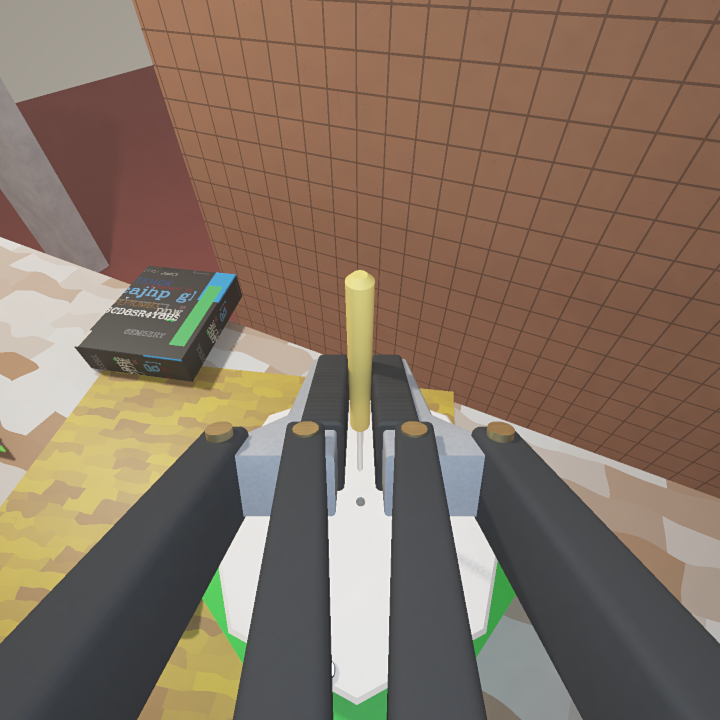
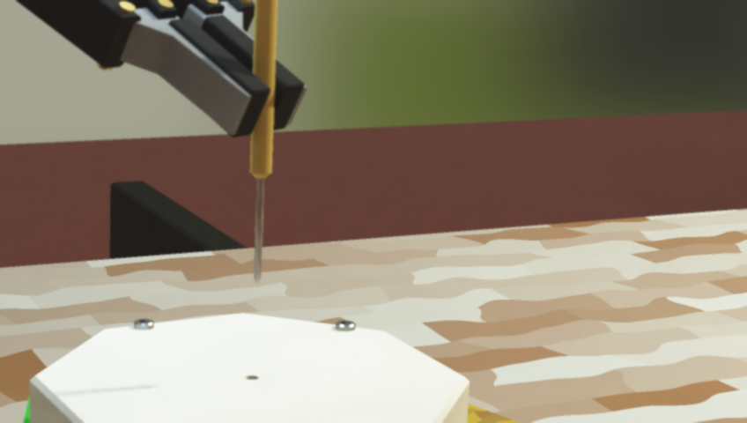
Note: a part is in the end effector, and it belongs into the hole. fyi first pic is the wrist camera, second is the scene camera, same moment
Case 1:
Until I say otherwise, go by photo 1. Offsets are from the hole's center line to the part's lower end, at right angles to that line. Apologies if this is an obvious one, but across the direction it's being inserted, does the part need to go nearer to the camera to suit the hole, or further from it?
nearer

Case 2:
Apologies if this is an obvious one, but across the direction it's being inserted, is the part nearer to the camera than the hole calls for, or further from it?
further
